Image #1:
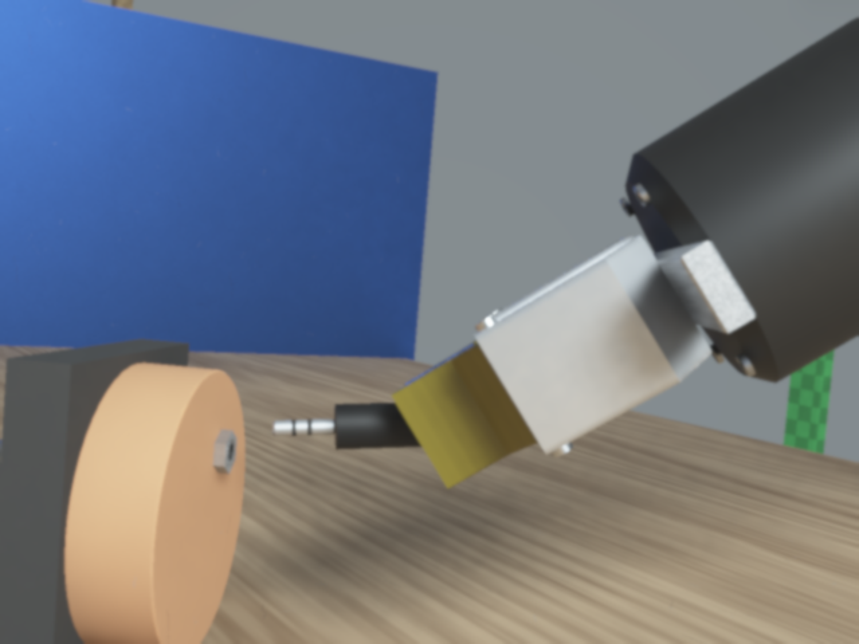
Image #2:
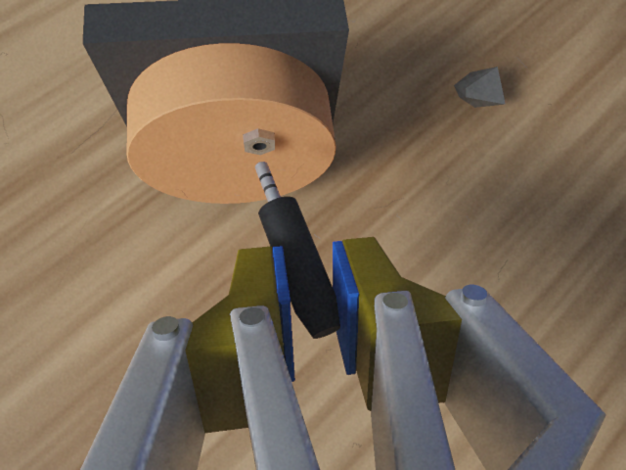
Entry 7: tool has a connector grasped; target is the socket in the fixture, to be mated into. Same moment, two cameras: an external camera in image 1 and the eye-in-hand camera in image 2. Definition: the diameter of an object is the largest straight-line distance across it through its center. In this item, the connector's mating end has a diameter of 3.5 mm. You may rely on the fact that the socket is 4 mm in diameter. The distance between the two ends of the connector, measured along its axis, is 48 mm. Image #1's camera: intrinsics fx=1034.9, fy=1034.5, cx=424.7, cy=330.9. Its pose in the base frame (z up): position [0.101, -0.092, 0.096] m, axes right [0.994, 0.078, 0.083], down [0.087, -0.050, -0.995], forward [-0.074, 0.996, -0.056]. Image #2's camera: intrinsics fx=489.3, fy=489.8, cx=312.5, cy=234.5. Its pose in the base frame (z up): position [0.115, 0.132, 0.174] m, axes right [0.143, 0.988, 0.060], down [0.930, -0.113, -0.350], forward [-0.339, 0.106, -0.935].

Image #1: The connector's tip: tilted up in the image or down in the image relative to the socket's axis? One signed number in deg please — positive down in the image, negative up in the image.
7
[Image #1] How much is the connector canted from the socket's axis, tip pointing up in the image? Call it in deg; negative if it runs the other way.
-7
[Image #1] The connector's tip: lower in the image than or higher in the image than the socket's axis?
higher
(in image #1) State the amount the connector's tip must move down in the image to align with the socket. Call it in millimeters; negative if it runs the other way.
6.2
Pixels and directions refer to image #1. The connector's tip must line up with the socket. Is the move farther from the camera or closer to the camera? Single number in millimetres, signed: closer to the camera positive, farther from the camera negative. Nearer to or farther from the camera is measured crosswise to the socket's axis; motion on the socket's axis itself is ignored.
-1.3
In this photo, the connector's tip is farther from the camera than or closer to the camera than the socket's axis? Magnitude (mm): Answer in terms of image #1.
closer, 1.3 mm
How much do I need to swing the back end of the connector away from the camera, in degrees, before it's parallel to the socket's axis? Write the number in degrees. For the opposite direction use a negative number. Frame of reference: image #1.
-13
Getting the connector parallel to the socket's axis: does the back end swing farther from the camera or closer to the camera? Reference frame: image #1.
closer
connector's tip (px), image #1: [272, 428]
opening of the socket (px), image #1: [230, 452]
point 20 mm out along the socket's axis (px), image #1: [318, 461]
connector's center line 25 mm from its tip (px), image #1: [384, 425]
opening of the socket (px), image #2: [259, 146]
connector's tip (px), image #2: [260, 164]
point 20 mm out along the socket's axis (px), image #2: [265, 211]
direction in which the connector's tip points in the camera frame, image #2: [-0.35, -0.85, 0.39]
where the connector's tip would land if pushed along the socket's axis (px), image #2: [257, 134]
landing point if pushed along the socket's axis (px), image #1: [232, 424]
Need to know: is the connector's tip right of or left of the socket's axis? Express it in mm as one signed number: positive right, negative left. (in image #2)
-0.2
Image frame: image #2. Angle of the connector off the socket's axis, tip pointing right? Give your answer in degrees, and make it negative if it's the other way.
-14
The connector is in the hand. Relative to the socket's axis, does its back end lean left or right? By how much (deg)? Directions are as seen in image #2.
right, 14°
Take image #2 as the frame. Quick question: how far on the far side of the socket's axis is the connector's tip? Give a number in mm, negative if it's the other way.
-6.4
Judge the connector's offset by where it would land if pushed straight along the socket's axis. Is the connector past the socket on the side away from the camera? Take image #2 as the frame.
No
